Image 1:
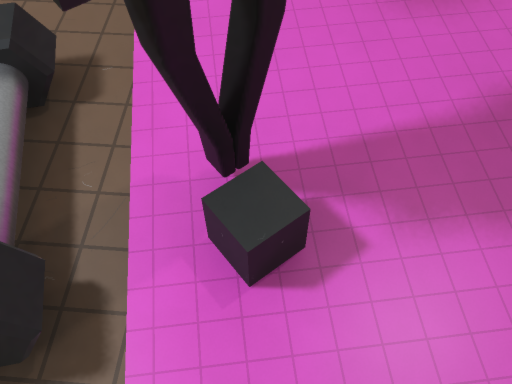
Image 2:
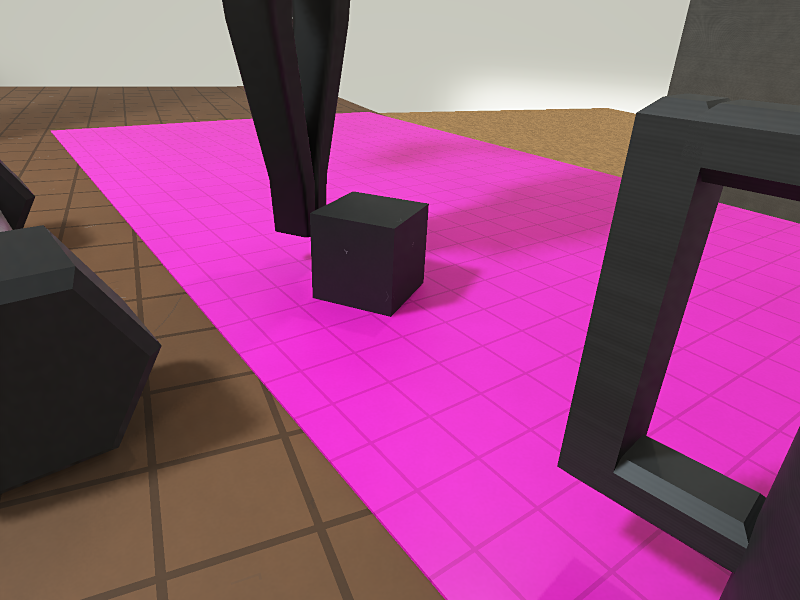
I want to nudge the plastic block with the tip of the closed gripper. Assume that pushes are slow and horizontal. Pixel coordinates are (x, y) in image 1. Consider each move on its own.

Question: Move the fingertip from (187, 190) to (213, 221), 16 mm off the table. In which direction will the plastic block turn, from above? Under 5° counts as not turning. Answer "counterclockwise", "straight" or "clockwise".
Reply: counterclockwise

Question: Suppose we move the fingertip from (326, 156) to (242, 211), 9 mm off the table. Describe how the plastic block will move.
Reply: It slides, and turns counterclockwise by about 40° (seen from above).

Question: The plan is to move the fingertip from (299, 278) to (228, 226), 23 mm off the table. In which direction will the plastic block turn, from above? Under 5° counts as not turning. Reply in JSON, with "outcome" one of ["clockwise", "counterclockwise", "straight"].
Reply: {"outcome": "clockwise"}

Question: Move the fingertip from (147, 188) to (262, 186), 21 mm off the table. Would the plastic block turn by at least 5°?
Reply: Yes.

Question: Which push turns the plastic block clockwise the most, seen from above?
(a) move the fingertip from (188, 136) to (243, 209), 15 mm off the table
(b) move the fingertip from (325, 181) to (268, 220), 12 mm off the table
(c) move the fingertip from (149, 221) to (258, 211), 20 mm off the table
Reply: (c)

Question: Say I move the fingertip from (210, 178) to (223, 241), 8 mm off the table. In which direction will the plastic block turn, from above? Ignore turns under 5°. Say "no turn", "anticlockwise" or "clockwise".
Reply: anticlockwise
